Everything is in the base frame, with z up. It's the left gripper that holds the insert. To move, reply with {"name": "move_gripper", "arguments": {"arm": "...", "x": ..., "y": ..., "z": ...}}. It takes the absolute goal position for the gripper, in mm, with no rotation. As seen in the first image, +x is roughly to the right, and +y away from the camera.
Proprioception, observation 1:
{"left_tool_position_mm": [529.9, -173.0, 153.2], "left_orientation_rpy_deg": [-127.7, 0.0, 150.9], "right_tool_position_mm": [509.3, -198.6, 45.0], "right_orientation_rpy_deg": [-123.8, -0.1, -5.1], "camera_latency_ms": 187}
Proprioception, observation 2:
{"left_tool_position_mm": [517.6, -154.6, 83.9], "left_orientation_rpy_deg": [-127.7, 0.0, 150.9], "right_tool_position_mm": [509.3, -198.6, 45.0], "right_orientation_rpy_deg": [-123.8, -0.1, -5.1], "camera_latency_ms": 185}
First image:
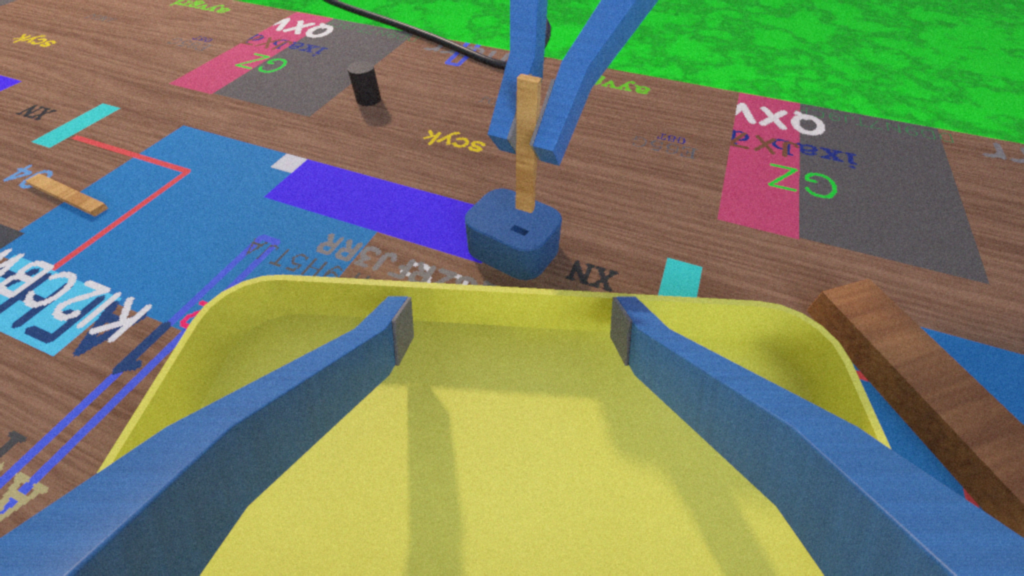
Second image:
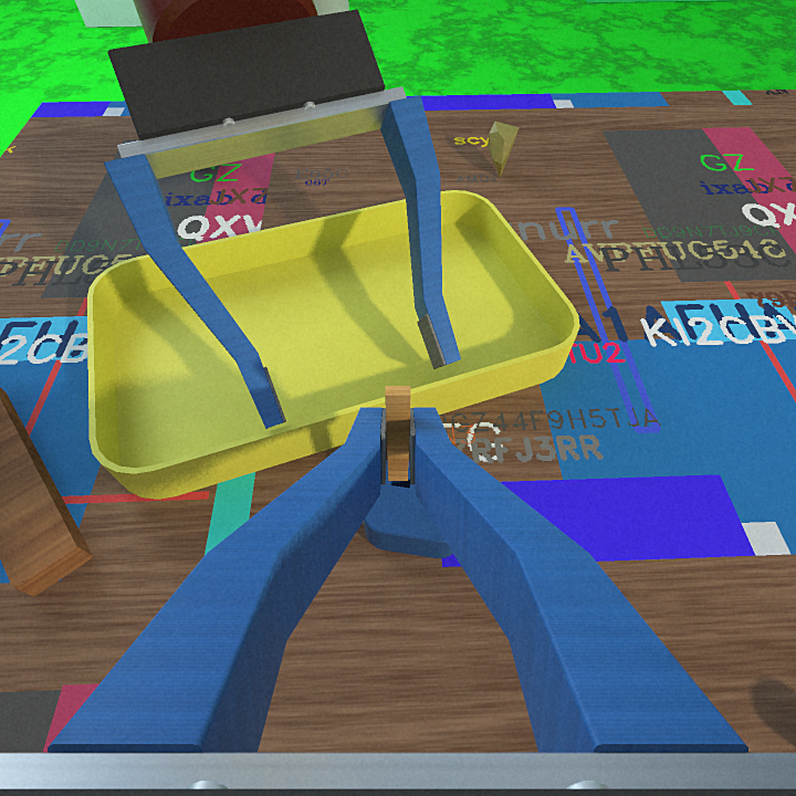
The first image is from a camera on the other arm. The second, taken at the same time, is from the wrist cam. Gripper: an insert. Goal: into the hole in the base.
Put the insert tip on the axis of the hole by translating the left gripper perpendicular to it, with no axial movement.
{"name": "move_gripper", "arguments": {"arm": "left", "x": 515.3, "y": -156.4, "z": 83.9}}
